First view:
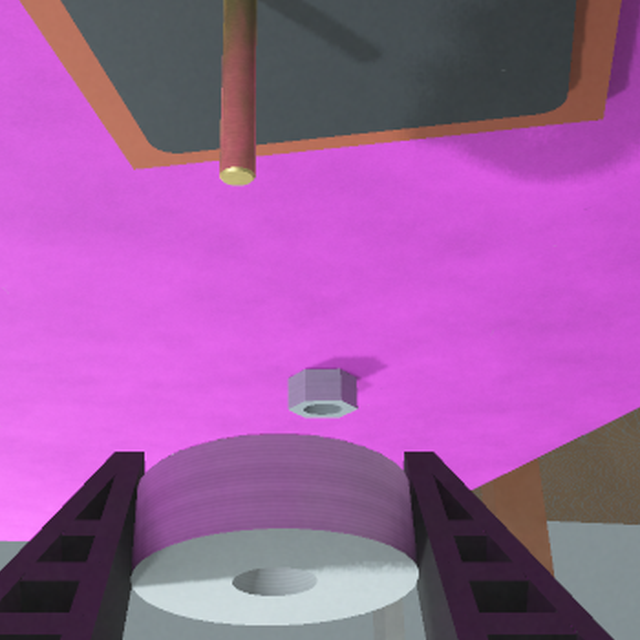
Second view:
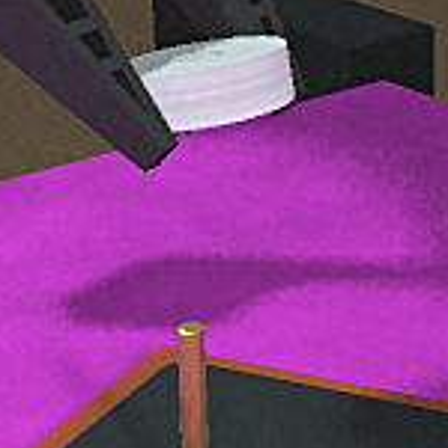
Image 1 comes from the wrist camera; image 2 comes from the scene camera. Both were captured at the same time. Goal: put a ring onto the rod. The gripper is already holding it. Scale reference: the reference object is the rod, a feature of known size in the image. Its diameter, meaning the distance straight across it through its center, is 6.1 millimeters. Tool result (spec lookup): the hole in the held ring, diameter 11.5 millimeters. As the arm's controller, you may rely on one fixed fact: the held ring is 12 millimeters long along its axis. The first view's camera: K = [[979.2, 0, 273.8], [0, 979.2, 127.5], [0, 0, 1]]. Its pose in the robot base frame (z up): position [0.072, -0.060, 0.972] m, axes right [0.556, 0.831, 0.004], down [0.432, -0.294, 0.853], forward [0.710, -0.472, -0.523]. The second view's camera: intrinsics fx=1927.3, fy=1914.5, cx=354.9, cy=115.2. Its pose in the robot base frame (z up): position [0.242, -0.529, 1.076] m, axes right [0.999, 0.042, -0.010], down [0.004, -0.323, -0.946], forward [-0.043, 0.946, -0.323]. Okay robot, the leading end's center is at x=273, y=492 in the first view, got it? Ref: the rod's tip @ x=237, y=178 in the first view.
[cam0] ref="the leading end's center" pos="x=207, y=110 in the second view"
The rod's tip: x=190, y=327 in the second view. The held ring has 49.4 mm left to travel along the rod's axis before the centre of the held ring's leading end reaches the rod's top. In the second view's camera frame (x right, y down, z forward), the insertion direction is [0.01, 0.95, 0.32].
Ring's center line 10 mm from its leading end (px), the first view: x=274, y=565
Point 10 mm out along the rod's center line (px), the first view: x=236, y=233
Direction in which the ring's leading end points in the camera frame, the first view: [-0.02, -0.74, 0.68]
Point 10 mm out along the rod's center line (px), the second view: x=188, y=285
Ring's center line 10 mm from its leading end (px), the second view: x=198, y=65
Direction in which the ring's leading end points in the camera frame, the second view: [0.16, 0.97, 0.20]
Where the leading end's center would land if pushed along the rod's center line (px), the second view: x=214, y=320
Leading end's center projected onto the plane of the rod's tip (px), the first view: x=272, y=184
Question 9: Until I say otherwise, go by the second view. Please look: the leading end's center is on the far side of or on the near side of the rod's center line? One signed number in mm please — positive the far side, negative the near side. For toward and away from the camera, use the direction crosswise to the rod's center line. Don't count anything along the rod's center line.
3.0
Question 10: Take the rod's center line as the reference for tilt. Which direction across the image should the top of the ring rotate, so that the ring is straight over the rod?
Right
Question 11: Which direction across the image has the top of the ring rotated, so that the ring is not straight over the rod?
Left
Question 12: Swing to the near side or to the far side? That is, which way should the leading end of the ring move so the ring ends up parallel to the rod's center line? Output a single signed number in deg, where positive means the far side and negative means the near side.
8
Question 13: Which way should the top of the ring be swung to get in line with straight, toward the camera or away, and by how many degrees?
Toward the camera, 8°
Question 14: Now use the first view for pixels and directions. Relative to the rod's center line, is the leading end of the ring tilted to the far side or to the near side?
Far side
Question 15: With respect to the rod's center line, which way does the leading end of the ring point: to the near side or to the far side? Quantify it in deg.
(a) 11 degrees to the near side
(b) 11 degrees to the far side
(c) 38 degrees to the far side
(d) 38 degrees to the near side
b
